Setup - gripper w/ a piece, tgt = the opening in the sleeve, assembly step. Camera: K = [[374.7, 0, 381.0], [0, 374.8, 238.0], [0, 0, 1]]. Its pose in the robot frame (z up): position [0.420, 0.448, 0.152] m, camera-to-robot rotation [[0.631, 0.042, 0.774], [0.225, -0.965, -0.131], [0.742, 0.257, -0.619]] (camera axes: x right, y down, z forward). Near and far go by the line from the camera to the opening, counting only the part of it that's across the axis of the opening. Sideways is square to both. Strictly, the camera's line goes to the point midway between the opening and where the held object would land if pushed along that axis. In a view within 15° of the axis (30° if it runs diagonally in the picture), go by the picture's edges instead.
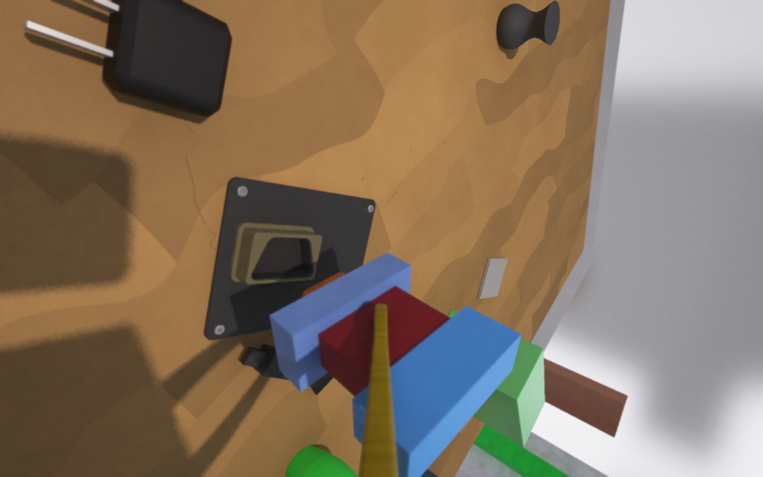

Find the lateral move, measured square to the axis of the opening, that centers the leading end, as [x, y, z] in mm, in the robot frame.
[-0.8, 8.6, 0.0]
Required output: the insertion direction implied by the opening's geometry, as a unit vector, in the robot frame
[0.00, 0.00, -1.00]
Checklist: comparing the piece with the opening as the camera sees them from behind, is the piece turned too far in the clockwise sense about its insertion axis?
No
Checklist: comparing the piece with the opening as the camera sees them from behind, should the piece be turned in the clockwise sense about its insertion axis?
Yes
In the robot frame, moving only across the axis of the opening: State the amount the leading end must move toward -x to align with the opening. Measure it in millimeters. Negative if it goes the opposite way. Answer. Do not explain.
+0.8
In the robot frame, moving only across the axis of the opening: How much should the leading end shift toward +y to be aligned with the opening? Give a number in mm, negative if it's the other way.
+8.6
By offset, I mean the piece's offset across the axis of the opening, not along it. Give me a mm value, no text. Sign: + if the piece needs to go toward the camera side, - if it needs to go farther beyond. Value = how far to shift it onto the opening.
4.1
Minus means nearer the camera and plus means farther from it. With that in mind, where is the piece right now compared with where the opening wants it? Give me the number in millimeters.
+4.1 mm
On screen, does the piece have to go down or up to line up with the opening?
Up
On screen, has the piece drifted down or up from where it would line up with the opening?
Down
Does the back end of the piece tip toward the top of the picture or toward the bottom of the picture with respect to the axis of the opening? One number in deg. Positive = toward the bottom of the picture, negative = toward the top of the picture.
+6
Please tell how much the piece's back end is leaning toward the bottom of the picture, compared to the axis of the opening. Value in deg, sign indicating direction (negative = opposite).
+6
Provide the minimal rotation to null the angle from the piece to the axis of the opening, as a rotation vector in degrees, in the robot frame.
[-6, 0, 0]
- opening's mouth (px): (287,258)
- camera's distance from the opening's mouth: 17.9 cm
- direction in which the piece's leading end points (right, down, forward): [-0.71, -0.35, 0.61]
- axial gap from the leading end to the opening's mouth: 28.1 mm
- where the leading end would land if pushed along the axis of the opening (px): (285,276)
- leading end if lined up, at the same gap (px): (327,278)
